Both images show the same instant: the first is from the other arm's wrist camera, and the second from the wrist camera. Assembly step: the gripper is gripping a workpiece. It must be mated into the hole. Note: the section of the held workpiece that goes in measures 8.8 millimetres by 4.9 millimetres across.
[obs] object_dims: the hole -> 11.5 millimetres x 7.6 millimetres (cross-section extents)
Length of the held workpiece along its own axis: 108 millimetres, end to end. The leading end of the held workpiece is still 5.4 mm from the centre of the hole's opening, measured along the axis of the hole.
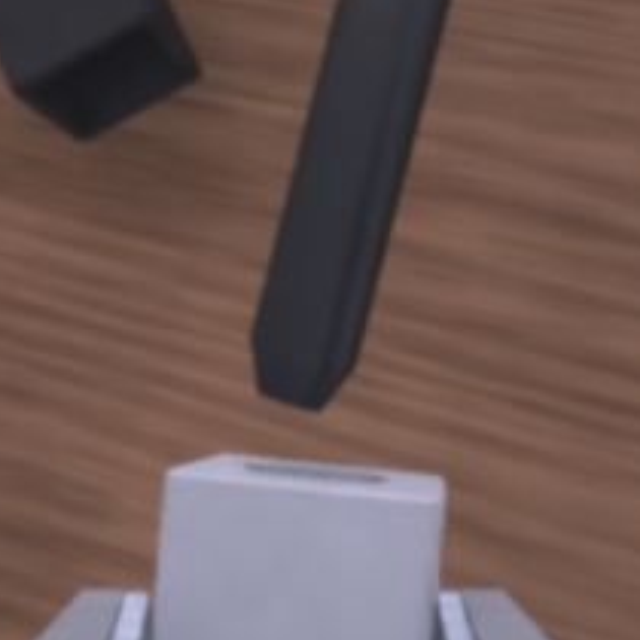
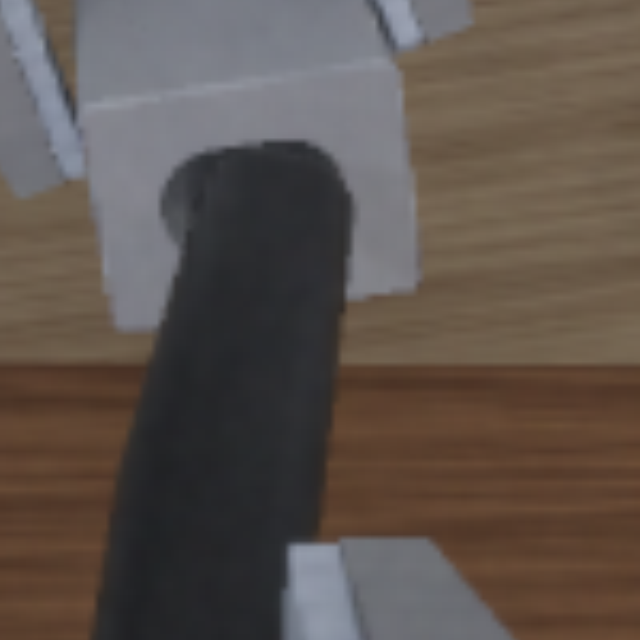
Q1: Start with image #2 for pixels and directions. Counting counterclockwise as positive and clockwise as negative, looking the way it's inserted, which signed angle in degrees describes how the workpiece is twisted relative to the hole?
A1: -19°

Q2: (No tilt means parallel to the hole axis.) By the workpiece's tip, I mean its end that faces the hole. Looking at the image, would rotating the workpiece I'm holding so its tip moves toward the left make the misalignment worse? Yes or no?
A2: No

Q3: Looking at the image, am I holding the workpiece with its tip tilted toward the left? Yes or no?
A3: No

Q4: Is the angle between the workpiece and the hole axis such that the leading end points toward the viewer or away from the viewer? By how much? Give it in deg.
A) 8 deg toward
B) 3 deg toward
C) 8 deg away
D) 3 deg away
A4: D

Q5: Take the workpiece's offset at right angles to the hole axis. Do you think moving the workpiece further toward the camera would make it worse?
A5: Yes
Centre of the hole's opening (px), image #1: (315,472)
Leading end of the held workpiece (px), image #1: (289,403)
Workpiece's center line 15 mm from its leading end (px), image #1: (339,208)
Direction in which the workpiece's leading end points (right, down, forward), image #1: [-0.25, 0.97, 0.01]
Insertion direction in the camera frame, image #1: [-0.08, 0.99, -0.06]
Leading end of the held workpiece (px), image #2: (282,175)
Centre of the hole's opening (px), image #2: (253,201)
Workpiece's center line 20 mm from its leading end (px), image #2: (251,333)
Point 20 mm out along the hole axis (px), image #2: (290,361)
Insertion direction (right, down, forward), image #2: [0.00, -0.30, 0.95]
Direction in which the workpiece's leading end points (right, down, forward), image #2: [0.18, -0.29, 0.94]
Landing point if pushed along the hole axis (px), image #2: (272,139)
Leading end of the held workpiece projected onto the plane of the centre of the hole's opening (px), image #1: (283,475)

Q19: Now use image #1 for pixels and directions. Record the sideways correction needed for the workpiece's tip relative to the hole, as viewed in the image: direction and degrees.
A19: Right, 10°

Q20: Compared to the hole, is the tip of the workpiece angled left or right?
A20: Left.

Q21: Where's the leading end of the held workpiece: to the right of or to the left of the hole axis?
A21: Left

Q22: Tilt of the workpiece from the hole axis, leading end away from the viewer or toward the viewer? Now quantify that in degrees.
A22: 4 deg away

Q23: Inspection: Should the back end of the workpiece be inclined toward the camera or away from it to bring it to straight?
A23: The back end should be inclined 4° away from the camera.
